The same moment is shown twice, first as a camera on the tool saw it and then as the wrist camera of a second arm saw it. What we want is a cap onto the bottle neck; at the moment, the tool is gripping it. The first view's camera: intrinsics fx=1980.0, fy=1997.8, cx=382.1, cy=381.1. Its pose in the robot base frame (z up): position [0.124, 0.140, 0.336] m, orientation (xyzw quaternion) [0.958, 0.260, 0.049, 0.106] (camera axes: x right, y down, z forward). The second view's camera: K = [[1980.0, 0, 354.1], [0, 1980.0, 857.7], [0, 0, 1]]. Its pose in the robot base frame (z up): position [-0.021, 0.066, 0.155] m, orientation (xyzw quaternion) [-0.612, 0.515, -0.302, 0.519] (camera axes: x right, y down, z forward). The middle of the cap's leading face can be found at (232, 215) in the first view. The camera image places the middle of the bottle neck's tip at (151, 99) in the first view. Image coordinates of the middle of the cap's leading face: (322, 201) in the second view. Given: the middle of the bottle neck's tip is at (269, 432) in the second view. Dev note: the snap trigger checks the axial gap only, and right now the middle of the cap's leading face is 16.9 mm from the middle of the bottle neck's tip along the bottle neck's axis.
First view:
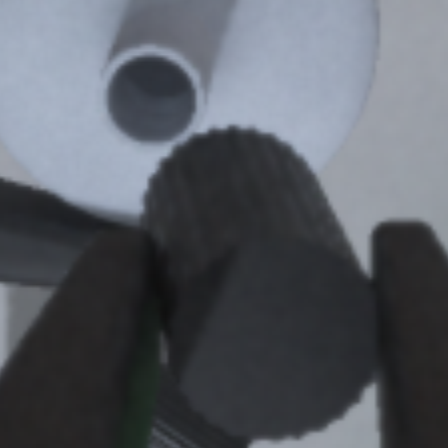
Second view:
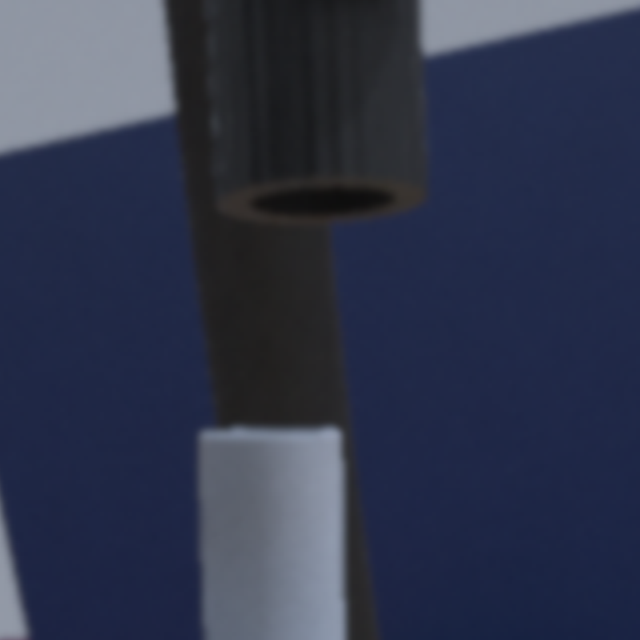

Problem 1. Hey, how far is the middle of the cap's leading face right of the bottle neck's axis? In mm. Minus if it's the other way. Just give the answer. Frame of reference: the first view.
9.2

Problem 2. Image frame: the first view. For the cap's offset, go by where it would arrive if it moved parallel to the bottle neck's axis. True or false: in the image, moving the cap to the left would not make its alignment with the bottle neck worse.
True

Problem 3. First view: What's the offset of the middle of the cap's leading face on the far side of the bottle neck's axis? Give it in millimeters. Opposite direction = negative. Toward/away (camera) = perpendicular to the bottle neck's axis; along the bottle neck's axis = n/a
4.3

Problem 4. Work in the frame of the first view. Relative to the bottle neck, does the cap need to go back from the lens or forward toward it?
Forward toward the lens, 4.3 mm.
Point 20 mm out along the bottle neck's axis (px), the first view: (135, 157)
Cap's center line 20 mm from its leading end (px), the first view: (259, 290)
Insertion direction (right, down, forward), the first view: [-0.04, -0.38, 0.92]
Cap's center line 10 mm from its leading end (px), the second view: (316, 66)
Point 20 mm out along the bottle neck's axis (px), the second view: (263, 148)
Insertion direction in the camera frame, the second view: [0.01, 0.97, 0.25]
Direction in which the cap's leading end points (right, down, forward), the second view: [0.04, 0.99, 0.11]
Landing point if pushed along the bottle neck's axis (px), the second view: (326, 427)
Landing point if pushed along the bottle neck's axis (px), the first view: (238, 162)
